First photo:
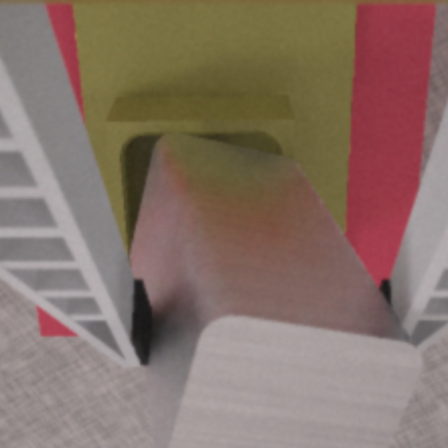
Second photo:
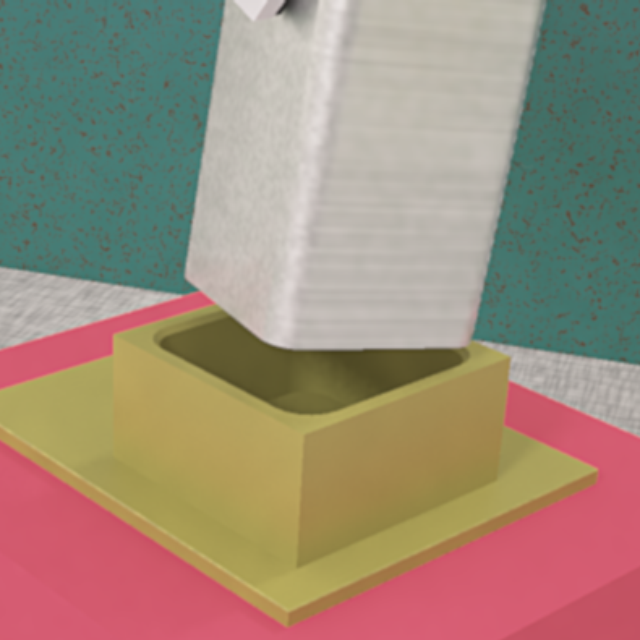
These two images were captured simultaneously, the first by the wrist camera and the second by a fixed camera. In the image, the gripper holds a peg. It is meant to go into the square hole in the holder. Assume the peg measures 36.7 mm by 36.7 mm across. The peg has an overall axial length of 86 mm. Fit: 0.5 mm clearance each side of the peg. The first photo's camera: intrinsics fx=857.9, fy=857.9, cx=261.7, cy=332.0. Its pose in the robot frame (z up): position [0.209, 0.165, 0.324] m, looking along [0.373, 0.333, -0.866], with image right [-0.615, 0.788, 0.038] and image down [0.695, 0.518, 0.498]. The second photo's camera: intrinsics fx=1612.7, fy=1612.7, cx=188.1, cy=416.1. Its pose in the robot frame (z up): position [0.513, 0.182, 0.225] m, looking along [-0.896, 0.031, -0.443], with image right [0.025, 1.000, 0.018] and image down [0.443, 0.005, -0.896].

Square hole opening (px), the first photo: (203, 209)
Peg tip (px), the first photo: (215, 216)
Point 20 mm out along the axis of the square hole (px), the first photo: (201, 241)
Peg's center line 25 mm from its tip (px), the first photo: (230, 260)
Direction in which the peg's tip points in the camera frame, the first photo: [-0.18, -0.51, 0.84]
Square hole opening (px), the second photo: (310, 345)
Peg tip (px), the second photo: (324, 307)
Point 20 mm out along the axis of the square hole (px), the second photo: (317, 227)
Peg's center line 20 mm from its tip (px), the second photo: (346, 185)
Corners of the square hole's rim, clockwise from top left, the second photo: (145, 336), (315, 284), (478, 354), (305, 418)
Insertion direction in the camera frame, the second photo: [-0.02, 0.90, 0.44]
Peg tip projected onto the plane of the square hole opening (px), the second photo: (322, 340)
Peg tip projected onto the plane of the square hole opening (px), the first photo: (215, 207)
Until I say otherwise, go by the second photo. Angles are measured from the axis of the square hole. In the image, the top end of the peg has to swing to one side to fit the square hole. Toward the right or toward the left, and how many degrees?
Toward the left, 7°
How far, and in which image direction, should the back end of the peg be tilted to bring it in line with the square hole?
7° to the left
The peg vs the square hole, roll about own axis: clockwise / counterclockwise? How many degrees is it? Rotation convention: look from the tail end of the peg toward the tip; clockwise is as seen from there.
Clockwise, 16 degrees
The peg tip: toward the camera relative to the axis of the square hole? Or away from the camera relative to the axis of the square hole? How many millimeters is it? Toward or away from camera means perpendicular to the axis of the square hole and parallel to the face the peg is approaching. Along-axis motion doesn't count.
Away, 2.4 mm
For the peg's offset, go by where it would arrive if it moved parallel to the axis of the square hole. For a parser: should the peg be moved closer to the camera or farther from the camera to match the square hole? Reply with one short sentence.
It should be moved closer to the camera.
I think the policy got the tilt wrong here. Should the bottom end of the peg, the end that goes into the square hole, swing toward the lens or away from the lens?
away
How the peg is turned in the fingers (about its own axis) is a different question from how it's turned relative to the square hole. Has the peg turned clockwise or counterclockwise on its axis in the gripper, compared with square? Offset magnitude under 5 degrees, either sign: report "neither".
Clockwise
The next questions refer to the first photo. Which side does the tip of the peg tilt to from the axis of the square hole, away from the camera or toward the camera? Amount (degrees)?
0 degrees
